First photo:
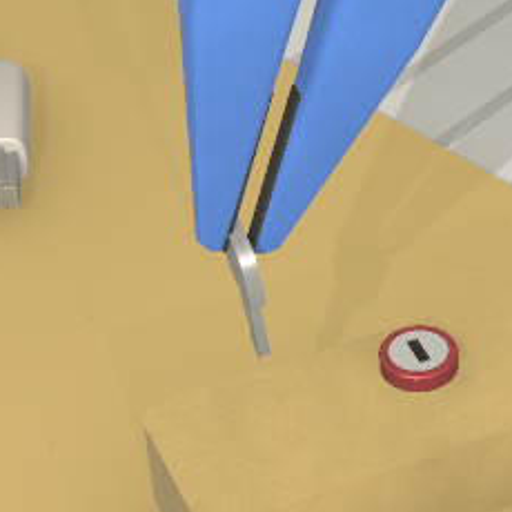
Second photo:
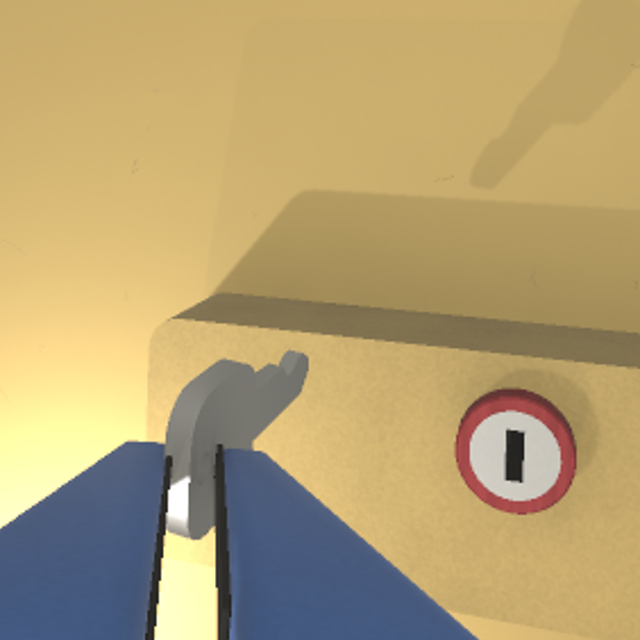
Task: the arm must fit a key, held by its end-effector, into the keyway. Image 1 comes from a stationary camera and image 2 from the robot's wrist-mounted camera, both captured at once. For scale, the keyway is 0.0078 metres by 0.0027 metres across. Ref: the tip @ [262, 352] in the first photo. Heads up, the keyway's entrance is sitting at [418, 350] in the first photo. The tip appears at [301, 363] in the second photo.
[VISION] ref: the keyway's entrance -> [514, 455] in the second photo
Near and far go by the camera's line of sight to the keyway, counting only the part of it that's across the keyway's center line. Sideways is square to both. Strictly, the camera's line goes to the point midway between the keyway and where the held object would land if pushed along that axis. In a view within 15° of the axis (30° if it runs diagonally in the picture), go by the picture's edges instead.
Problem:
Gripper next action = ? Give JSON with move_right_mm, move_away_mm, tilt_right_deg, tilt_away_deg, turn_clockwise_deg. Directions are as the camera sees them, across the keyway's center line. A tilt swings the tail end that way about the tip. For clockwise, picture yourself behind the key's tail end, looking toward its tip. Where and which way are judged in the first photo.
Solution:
{"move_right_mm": 34.9, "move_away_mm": 0.6, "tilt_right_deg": 4, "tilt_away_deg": 7, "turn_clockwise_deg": -4}
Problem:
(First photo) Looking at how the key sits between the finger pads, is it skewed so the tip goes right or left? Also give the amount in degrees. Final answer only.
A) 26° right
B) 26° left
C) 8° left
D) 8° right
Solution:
A
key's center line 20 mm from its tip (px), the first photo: [249, 293]
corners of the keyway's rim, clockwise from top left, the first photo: [406, 342], [417, 338], [430, 359], [419, 362]
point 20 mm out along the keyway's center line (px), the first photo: [415, 283]
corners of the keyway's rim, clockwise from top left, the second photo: [506, 429], [524, 431], [522, 482], [504, 480]
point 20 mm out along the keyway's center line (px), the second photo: [508, 509]
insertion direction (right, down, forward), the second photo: [0.29, -0.01, 0.96]
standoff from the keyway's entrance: 3 mm
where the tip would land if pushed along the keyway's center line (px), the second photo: [306, 357]
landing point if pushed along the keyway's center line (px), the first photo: [263, 363]
